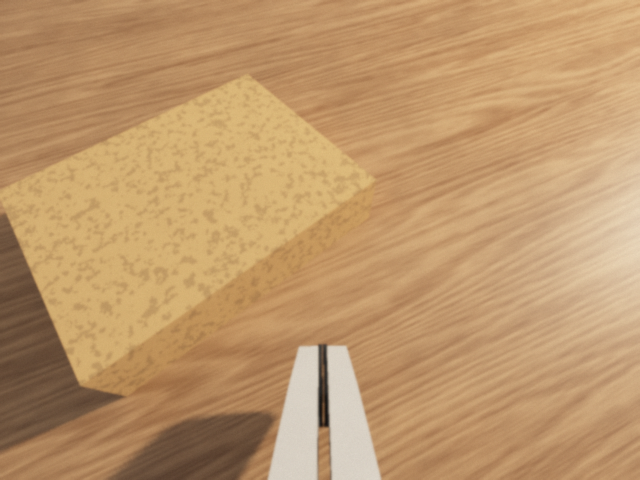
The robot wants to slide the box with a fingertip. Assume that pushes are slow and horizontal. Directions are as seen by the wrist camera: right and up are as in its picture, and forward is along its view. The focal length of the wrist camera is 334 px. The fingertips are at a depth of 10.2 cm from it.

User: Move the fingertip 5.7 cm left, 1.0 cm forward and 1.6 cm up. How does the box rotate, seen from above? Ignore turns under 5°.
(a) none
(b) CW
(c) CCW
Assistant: b
